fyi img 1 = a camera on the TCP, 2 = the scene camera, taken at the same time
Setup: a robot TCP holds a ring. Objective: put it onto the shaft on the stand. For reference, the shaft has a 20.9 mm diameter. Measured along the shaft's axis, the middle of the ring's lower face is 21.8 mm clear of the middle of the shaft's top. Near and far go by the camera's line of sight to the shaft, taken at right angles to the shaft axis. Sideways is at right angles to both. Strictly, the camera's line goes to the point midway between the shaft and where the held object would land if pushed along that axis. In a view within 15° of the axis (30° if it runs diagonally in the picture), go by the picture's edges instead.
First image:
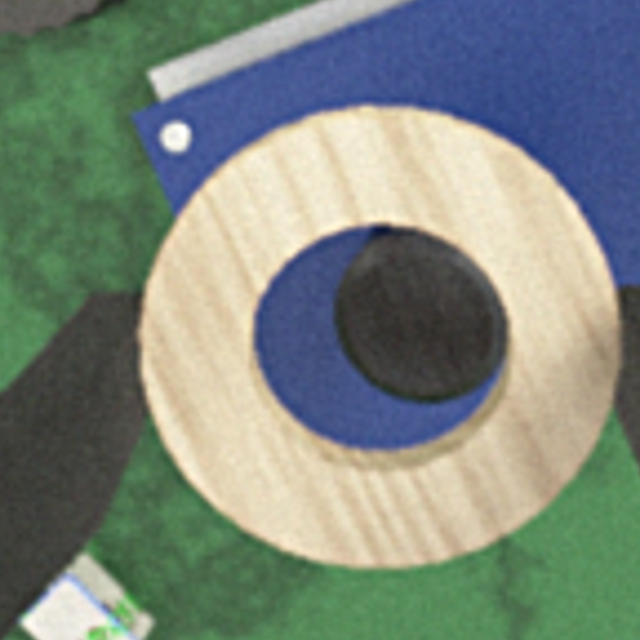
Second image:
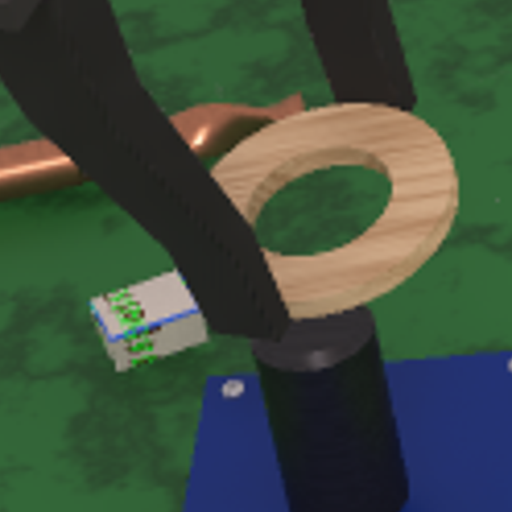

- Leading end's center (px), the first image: (380,333)
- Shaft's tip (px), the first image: (419,324)
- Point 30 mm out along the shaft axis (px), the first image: (369,439)
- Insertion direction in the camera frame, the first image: [0.18, -0.16, 0.97]
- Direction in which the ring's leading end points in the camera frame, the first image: [0.00, -0.19, 0.98]
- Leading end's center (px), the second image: (325,219)
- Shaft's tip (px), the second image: (310,322)
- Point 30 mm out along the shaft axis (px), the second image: (277,173)
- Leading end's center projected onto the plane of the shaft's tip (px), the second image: (348,326)
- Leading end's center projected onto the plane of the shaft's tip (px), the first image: (415,265)

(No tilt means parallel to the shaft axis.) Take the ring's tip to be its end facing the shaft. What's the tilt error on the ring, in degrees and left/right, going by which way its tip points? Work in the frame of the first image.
10.2° left

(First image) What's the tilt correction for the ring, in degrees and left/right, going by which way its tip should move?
10.2° right

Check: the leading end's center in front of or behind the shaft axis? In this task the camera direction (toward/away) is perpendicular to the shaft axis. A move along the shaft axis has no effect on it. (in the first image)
In front

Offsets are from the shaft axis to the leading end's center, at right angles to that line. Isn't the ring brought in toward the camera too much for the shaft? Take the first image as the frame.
Yes

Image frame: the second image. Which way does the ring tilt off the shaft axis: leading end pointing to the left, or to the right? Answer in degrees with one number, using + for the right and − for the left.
+7.4
